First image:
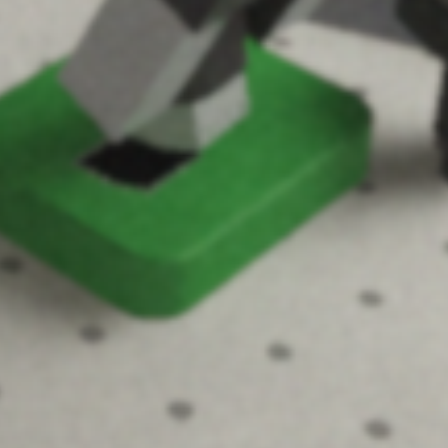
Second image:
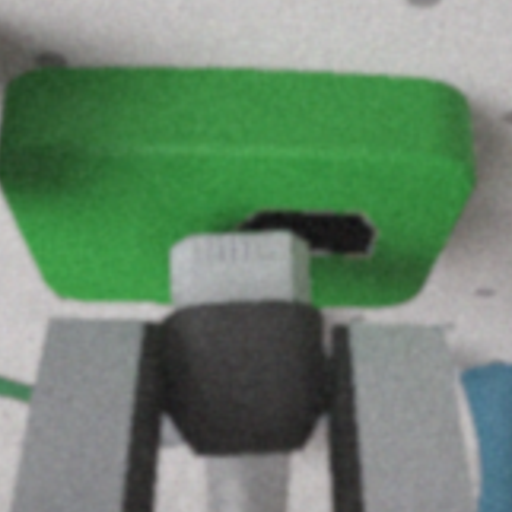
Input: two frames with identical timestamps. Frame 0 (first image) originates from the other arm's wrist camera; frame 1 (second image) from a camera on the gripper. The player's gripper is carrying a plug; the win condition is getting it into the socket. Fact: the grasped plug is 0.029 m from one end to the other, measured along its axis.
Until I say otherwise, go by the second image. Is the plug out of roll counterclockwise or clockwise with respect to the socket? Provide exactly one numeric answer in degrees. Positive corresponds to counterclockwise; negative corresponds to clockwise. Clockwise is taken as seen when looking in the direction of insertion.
0
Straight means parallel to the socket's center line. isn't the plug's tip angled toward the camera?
yes
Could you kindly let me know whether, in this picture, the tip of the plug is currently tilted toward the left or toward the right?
The tip is tilted toward the left.
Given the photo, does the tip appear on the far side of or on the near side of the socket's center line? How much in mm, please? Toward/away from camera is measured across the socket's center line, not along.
Near side, 3.2 mm
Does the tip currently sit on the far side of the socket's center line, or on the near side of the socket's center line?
Near side
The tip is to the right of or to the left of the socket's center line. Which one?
Left
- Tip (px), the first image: (193, 120)
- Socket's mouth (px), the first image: (143, 155)
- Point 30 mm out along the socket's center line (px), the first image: (152, 10)
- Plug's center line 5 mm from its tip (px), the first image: (190, 96)
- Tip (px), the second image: (239, 247)
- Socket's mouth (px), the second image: (307, 232)
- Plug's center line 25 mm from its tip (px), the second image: (247, 423)
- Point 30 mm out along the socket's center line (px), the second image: (306, 432)
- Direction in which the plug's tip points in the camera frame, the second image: [-0.06, -0.99, 0.09]
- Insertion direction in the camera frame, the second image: [0.00, -0.97, 0.24]
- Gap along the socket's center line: 4.0 mm
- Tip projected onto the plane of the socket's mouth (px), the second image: (239, 222)
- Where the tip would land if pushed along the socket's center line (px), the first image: (191, 138)
